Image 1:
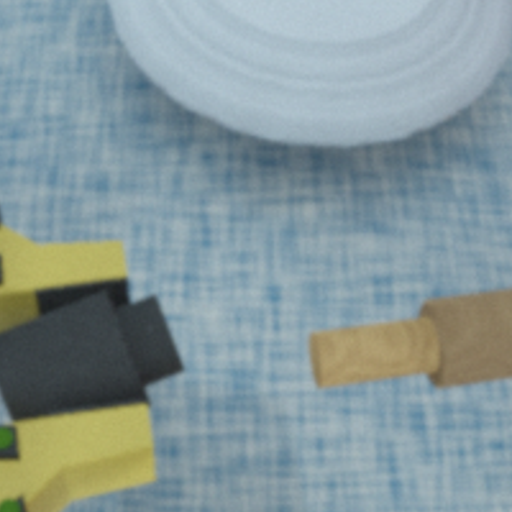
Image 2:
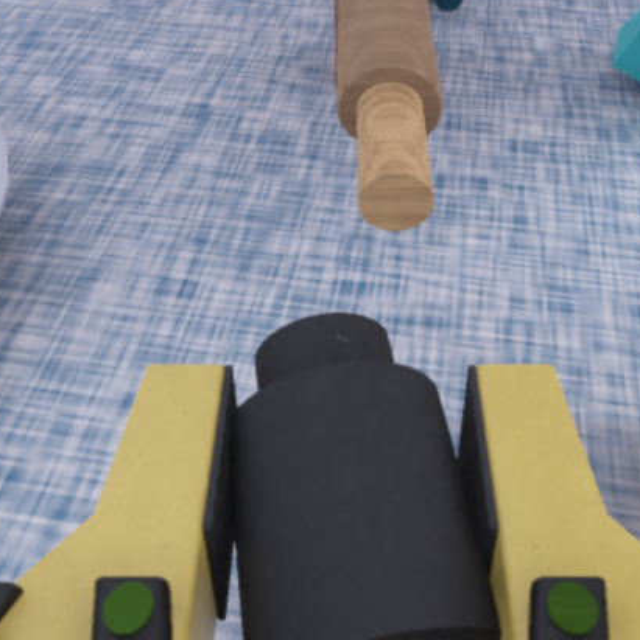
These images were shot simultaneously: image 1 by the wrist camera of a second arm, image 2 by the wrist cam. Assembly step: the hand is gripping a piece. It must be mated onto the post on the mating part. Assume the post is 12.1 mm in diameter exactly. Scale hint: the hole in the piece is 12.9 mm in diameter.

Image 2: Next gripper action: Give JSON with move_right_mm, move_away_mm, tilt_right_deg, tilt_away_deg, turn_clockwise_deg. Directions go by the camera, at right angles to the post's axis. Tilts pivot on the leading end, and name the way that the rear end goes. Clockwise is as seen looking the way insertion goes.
{"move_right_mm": 11.0, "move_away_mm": 0.8, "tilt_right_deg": -10, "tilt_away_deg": -10, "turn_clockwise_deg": 0}
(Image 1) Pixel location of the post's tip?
(314, 360)
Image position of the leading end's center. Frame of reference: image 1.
(170, 332)
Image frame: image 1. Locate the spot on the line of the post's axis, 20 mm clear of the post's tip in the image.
(221, 373)
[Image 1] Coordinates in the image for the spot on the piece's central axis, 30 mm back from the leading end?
(40, 383)
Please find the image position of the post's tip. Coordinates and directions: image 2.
(395, 203)
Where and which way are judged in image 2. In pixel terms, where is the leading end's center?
(321, 349)
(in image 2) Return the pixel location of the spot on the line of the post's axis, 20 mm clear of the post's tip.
(401, 299)
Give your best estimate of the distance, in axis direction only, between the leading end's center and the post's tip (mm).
29.2 mm
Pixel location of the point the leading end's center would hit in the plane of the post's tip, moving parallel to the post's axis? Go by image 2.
(326, 200)
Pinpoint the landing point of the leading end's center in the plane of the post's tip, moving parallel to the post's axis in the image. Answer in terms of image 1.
(304, 314)
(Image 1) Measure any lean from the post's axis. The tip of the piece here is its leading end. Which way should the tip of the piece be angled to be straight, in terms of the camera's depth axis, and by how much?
Away from the camera, 3°
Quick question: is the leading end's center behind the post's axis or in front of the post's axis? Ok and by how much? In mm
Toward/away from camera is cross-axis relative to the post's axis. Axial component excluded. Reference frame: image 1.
Behind, 4.6 mm
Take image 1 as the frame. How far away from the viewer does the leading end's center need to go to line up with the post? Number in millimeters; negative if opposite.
-4.6
